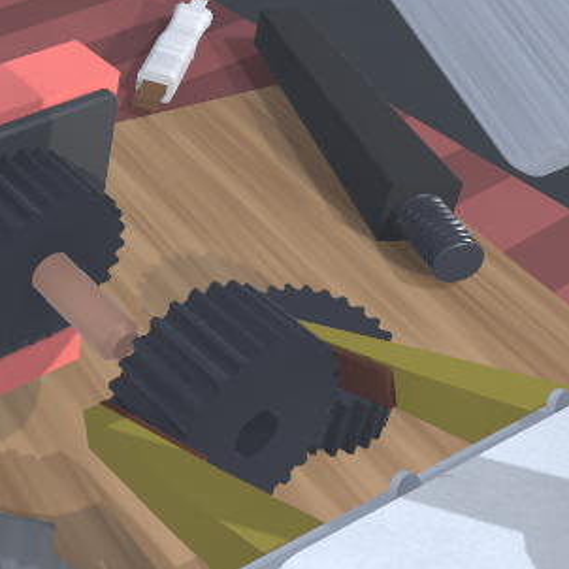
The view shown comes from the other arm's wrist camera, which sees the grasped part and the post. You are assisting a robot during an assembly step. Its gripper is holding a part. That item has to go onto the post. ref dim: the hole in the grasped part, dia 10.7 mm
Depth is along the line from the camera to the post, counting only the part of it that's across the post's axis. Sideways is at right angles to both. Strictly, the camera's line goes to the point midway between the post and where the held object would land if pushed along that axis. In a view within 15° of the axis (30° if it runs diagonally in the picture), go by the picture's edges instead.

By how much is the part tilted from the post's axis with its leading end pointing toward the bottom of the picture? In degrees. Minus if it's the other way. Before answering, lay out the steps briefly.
Leading end at (188, 371)
10 mm back along its center line: (225, 405)
If it were straight, that would be at (226, 407)
The difference has a component of 1.1 px toward the top of the picture
At about 5.26 px/mm, that's 1.1 / 5.26 = 0.2 mm
Its back end leans asin(0.2 / 10) = 1° that way, so its leading end points toward the bottom of the picture
Answer: 1
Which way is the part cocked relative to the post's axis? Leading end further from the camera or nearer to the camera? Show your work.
Leading end at (188, 371)
10 mm back along its center line: (225, 405)
If it were straight, that would be at (226, 407)
The difference has a component of 2.1 px nearer to the camera
At about 2.33 px/mm, that's 2.1 / 2.33 = 0.9 mm
Its back end leans asin(0.9 / 10) = 5° that way, so its leading end points further from the camera
Answer: further
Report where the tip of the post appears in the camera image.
(125, 346)
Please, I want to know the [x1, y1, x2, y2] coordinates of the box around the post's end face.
[112, 333, 137, 358]
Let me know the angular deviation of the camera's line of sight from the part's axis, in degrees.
59°
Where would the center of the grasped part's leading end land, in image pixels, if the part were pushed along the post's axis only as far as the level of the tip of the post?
(142, 326)
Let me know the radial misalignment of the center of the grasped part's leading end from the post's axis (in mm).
5.3 mm
